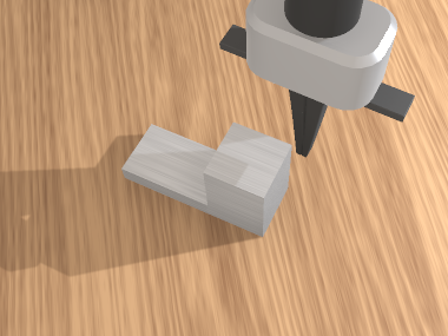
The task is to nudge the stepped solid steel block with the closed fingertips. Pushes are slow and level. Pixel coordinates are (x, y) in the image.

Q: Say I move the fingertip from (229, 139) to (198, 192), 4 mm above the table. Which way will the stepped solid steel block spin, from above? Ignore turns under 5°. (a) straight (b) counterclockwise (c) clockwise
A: b
